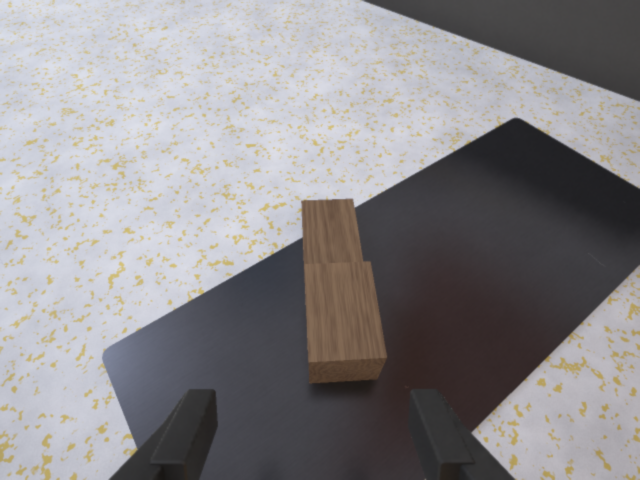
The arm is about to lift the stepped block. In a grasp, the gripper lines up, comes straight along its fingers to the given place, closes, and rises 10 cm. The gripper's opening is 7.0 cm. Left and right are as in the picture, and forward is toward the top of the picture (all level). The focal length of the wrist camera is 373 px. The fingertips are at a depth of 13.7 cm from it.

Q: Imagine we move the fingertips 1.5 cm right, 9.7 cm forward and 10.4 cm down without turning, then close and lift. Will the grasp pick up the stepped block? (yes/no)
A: yes

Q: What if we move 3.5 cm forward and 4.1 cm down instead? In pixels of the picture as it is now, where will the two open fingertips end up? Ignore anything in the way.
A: [245, 353] and [382, 353]

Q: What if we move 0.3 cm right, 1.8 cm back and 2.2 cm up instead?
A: [203, 455] and [444, 455]

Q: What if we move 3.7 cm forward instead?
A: [231, 314] and [396, 314]

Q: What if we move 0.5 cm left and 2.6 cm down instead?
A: [218, 423] and [383, 422]

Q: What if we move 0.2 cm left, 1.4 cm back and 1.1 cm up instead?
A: [196, 447] and [415, 446]

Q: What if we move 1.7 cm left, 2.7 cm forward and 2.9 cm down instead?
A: [202, 362] and [351, 362]

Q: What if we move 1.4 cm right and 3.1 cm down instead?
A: [264, 425] and [426, 425]

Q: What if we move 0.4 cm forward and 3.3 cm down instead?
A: [234, 416] and [391, 416]
